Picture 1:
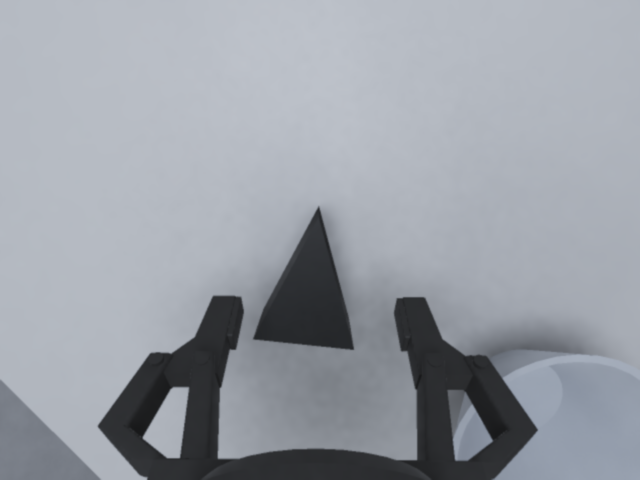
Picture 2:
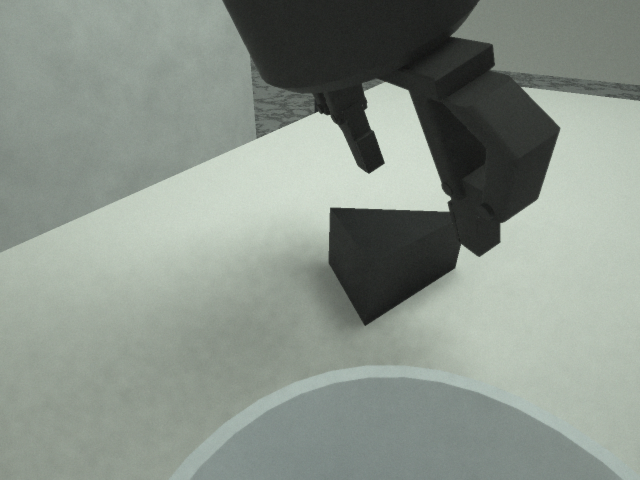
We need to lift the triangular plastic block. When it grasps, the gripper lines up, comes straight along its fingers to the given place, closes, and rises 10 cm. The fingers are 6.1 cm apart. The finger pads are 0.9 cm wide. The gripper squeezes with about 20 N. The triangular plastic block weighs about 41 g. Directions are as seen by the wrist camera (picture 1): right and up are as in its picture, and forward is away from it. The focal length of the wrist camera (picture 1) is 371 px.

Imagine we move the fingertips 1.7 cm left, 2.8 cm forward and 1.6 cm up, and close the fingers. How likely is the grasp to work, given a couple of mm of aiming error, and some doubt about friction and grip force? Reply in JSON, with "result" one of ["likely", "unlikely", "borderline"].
{"result": "likely"}
